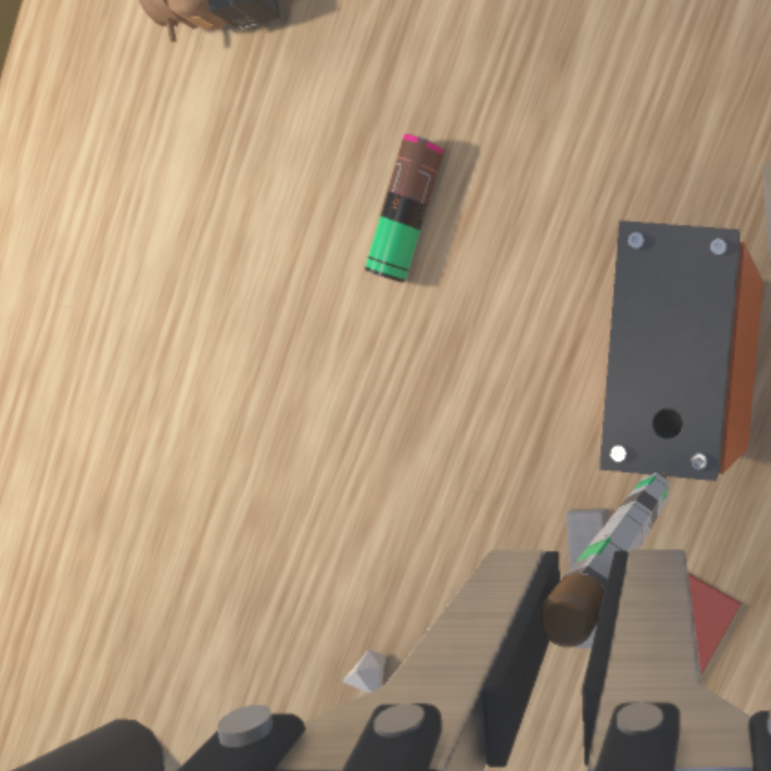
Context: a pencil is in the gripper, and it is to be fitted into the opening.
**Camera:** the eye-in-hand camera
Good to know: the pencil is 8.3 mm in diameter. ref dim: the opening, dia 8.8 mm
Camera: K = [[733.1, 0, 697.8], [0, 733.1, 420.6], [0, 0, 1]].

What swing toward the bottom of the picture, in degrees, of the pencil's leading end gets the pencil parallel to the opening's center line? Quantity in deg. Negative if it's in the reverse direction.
5
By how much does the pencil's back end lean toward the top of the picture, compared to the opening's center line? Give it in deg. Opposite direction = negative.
-5
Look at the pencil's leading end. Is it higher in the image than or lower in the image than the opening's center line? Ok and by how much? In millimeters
lower, 13 mm
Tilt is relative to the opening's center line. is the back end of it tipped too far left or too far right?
left
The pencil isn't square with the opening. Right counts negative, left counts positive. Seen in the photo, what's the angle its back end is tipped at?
2°
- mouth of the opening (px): [667, 423]
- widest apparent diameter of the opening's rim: 30 px
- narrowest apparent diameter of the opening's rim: 29 px
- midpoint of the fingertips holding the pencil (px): [587, 579]
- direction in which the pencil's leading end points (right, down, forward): [0.10, -0.14, 0.98]
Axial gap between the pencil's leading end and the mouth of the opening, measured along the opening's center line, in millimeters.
Unclear from nearly end-on: probably 2 to 24 mm. A side view would settle it.
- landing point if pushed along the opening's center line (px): [670, 468]
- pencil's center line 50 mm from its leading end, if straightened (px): [635, 507]
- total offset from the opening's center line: 13 mm
